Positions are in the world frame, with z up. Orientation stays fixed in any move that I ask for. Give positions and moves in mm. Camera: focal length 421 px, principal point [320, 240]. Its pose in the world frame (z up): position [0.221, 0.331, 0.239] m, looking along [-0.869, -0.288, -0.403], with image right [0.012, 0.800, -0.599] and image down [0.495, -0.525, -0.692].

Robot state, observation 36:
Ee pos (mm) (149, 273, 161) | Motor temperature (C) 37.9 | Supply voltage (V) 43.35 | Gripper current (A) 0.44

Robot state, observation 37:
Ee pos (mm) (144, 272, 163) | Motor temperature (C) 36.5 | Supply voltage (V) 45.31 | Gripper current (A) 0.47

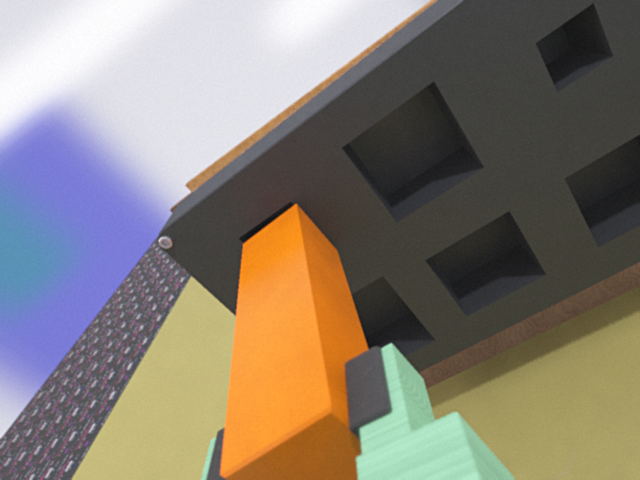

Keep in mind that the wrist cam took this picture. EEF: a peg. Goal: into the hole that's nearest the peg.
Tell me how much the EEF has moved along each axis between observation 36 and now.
(-5, -1, 2)

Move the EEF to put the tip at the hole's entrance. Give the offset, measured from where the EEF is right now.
(-3, -2, 1)
